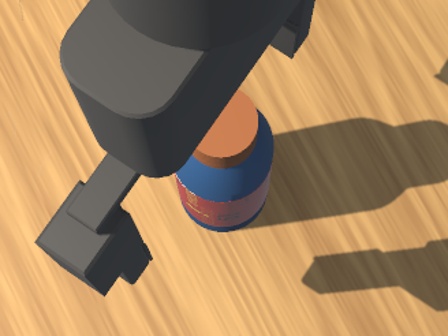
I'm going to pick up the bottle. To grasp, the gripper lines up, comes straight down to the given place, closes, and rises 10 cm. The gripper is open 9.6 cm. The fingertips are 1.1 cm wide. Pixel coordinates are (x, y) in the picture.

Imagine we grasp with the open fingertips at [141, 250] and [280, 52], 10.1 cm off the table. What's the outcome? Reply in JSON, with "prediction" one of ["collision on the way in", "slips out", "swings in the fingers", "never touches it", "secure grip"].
{"prediction": "secure grip"}
